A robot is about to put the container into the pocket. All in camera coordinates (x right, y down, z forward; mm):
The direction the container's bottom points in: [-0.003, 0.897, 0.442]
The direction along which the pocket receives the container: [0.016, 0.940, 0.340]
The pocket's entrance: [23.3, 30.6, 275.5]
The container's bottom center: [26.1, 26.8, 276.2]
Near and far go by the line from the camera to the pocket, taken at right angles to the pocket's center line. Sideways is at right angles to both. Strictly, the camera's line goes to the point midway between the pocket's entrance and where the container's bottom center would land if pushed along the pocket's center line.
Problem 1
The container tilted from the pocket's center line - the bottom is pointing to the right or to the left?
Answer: Left
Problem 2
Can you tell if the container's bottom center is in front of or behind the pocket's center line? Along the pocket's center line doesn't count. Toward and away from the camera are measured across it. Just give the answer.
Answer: Behind
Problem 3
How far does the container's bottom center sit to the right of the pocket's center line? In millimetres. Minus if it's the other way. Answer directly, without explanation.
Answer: +2.8
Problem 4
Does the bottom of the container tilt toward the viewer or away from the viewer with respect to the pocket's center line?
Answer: Away
